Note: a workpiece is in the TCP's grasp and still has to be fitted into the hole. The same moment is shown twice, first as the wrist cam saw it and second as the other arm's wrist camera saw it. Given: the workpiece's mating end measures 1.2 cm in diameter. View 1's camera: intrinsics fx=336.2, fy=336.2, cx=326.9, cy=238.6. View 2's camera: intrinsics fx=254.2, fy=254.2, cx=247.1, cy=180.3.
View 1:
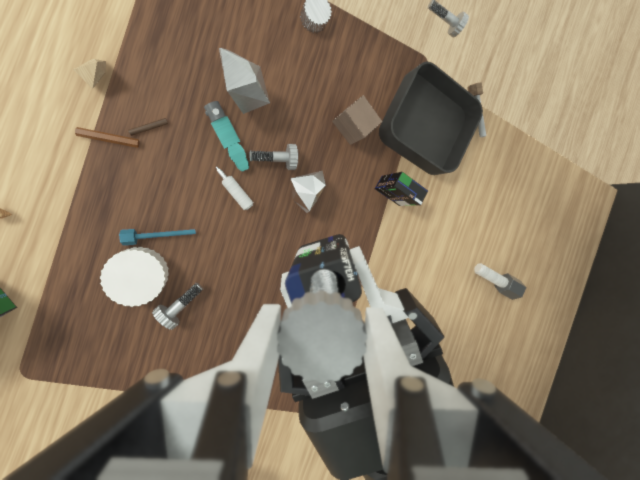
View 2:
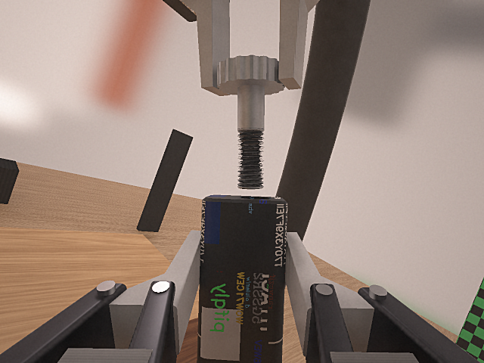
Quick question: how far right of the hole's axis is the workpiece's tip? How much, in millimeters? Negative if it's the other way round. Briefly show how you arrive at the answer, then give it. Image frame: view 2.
Leading end at (250, 187), hole at (255, 197)
Gap along the axis ≈ 4.1 mm
Pushed straight in, it lands at (250, 196)
Its miss has a component of 5.3 px left
Scale that way ≈ 2.3 px/mm
Offset = 5.3 / 2.3 = 2.3 mm
So: -2.3
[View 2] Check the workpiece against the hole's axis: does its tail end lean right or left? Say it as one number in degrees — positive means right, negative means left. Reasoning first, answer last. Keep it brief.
Leading end at (250, 187)
50 mm back along its center line: (251, 70)
If it were straight, that would be at (254, 74)
The difference has a component of 3.2 px left
At about 2.32 px/mm, that's 3.2 / 2.32 = 1.4 mm
Its tail end leans asin(1.4 / 50) = 2° that way, so its leading end points right
So: -2
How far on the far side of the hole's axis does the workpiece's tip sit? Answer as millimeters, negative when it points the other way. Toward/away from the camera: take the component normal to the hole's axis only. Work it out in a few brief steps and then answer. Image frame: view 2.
View 2: leading end at (250, 187), hole at (255, 197)
View 1: leading end at (323, 281), hole at (331, 284)
Let g be the gap along the axis, d the offset away from view 2's camera, and s the offset to the right in view 2
s ≈ -2.3 mm
In view 2 it looks 4.4 mm out along the axis: 1.0 g + 0.08 d = 4.4
In view 1 it looks -1.7 mm out along the axis: 0.31 g - 0.91 d - 0.28 s = -1.7
Solving: g = 4.1 mm, d = 4.0 mm
So: 4.0
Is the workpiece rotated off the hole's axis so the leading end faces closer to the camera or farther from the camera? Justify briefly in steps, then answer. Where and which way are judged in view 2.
Leading end at (250, 187)
50 mm back along its center line: (251, 70)
If it were straight, that would be at (254, 74)
The difference has a component of 4.2 px closer to the camera
At about 0.96 px/mm, that's 4.2 / 0.96 = 4.4 mm
Its tail end leans asin(4.4 / 50) = 5° that way, so its leading end points farther from the camera
So: Farther
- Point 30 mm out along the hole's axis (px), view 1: (332, 308)
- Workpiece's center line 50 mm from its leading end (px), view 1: (321, 342)
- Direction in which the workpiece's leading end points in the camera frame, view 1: [0.00, -0.26, 0.96]
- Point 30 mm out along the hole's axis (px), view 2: (257, 127)
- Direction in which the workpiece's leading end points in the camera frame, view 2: [-0.01, 0.99, 0.10]
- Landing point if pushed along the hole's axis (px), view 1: (324, 278)
